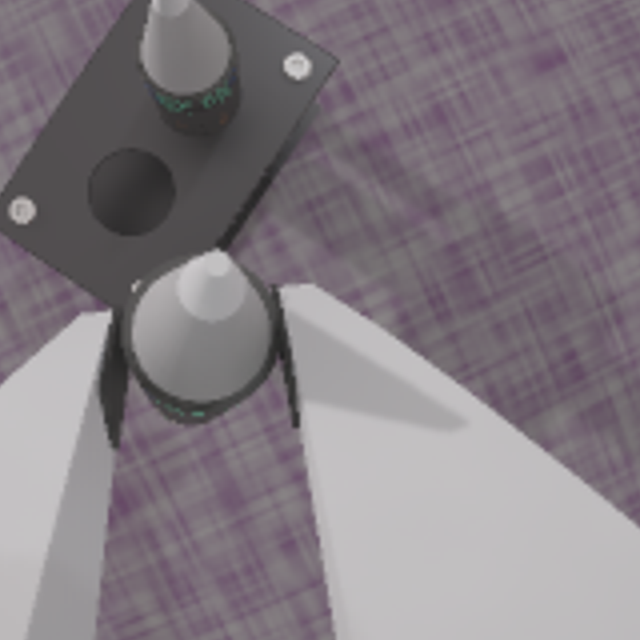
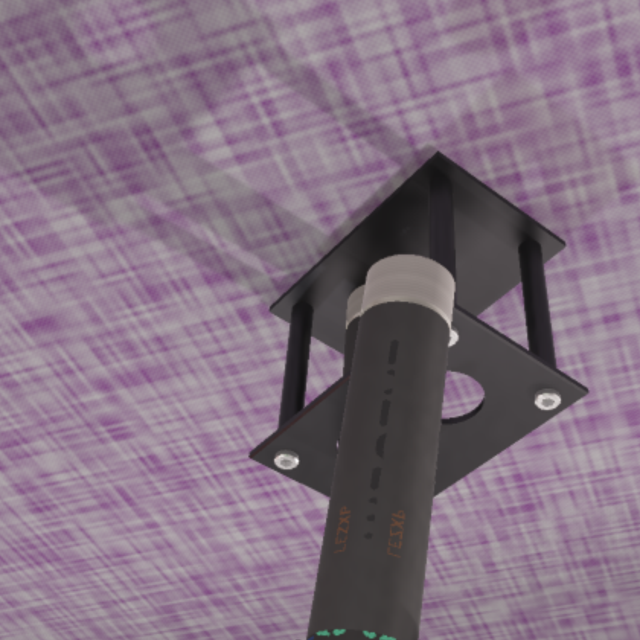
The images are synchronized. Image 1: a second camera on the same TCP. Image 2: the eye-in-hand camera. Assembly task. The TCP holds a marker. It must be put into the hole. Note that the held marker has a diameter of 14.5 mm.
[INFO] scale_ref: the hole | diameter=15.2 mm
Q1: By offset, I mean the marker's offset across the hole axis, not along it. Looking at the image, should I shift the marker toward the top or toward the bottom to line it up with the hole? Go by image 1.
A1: Shift it toward the top of the image.

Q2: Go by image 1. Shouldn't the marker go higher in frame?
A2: Yes

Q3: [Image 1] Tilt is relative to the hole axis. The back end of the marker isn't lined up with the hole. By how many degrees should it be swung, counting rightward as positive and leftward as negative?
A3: -5°

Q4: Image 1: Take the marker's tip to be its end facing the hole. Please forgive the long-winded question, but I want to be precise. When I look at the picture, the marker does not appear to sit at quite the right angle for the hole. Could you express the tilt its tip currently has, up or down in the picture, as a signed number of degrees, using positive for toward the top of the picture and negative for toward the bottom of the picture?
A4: -10°

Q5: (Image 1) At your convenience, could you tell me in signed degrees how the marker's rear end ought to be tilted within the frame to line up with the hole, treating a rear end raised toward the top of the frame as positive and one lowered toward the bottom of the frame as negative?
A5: -10°

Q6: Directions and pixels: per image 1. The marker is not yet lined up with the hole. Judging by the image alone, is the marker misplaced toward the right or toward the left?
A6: Toward the right

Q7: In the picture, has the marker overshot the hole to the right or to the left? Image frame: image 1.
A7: It has overshot to the right.
